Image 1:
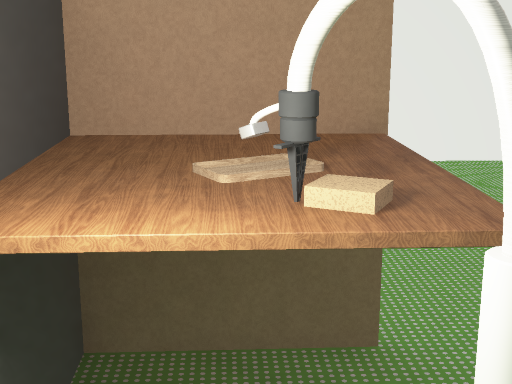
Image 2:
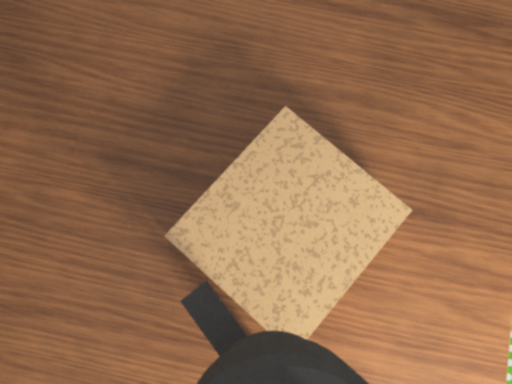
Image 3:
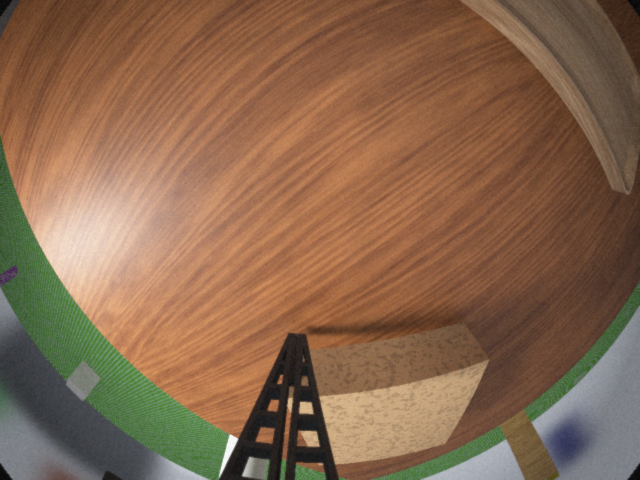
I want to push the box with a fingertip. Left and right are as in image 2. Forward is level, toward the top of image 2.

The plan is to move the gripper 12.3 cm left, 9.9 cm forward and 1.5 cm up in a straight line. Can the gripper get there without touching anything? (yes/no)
yes
